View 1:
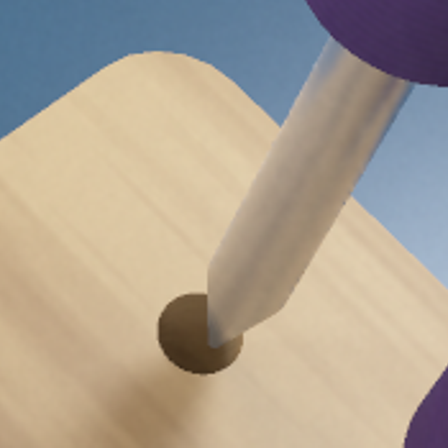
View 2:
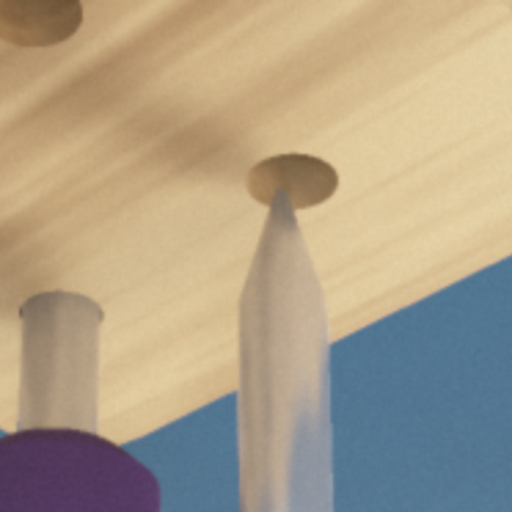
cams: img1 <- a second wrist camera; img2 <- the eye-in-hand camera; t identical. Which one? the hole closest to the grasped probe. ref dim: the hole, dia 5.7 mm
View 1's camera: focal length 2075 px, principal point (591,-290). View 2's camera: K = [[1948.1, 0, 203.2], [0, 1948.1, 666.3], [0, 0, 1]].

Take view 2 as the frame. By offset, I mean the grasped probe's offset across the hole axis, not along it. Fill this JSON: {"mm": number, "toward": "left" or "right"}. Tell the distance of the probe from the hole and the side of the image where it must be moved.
{"mm": 0.7, "toward": "right"}
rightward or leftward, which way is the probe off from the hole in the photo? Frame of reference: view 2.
leftward
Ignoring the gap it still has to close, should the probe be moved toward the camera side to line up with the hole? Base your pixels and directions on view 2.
Yes
